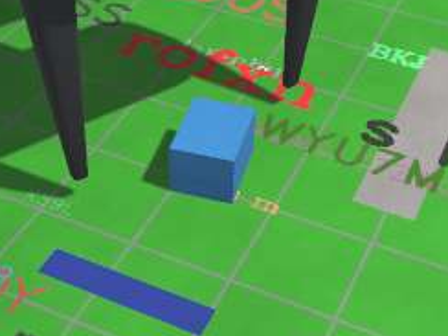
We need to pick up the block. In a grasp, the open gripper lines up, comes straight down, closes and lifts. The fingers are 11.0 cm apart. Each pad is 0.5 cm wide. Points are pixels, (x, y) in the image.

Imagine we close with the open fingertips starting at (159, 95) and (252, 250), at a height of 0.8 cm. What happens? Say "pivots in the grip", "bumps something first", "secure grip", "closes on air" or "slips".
slips
